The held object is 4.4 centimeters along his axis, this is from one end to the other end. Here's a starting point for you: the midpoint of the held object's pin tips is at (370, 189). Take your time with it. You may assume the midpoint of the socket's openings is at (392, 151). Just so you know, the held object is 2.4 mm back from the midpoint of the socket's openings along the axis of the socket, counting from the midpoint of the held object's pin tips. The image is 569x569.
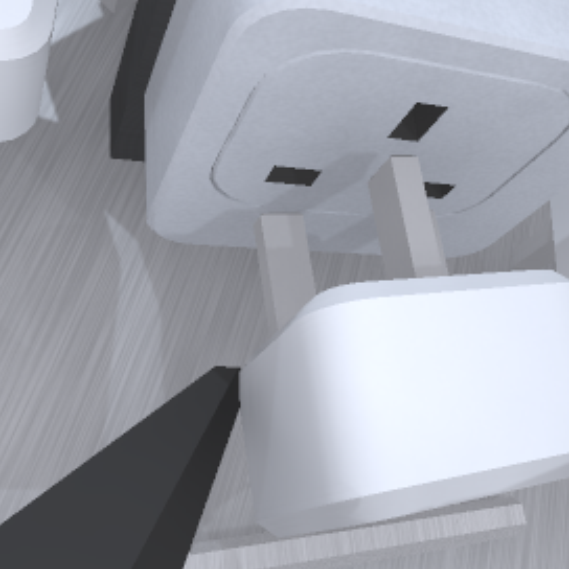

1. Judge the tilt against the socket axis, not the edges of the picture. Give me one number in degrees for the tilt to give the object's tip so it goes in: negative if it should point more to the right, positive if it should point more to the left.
-3°
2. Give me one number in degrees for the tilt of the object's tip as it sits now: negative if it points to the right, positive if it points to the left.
+3°
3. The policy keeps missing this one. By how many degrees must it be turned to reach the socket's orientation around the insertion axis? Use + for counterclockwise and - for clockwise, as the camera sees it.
-3°
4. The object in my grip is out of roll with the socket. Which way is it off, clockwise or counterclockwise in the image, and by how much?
Counterclockwise, by 3°.
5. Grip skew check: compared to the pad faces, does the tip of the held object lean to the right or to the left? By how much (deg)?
13 degrees left
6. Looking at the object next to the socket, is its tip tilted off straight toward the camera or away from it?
Its tip is tilted off toward the camera.
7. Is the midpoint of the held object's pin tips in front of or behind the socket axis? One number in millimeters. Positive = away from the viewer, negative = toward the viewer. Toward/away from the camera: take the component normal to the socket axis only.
5.6
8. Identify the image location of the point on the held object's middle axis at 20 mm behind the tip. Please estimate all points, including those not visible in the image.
(397, 324)
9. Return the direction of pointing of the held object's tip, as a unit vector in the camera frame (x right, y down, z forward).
[-0.20, -0.94, 0.29]
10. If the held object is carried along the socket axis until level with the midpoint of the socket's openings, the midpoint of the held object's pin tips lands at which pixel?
(368, 174)
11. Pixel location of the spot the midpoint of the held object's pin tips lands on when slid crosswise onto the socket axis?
(394, 167)
